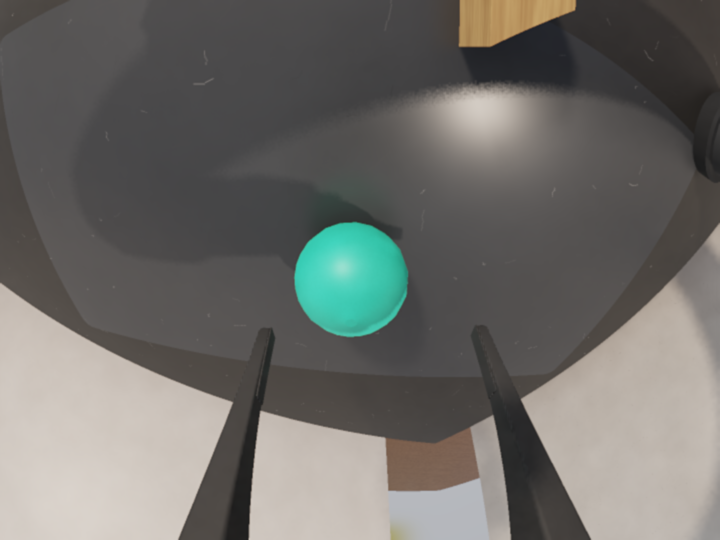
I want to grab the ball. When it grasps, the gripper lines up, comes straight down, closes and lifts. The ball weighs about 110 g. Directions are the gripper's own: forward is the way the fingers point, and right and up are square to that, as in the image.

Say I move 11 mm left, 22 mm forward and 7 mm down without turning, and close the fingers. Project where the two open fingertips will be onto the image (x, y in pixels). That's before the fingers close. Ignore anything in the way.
(265, 309) and (442, 309)

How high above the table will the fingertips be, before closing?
59 mm

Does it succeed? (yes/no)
no

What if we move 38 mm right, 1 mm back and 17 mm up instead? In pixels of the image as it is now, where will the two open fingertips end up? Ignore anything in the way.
(345, 313) and (544, 307)

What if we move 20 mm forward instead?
(280, 304) and (463, 302)

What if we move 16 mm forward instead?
(278, 309) and (465, 307)

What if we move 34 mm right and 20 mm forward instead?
(341, 304) and (514, 300)

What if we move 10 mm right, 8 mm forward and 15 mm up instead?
(290, 302) and (492, 299)

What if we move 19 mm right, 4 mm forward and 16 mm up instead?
(307, 306) and (511, 302)

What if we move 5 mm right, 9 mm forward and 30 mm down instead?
(293, 351) and (463, 348)

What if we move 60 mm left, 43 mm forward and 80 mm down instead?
(233, 348) and (357, 352)
